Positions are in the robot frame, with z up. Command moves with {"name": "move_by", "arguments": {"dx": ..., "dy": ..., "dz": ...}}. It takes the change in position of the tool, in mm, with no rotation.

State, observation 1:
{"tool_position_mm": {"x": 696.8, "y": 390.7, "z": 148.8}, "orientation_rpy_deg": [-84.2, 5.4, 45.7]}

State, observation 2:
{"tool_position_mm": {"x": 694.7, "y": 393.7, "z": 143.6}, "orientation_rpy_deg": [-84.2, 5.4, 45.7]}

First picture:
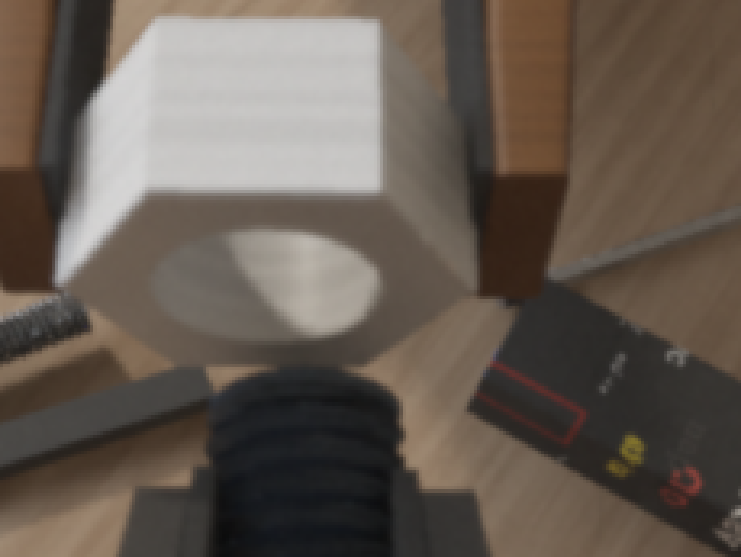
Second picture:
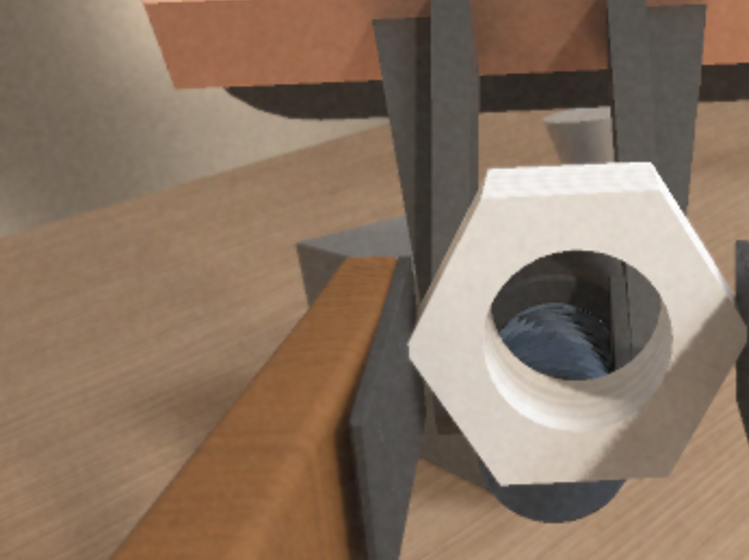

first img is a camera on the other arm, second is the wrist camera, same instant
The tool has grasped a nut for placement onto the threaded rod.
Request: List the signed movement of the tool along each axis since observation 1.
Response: {"x": -2.1, "y": 3.0, "z": -5.2}
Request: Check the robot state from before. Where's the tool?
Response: {"x": 694.7, "y": 393.7, "z": 143.6}
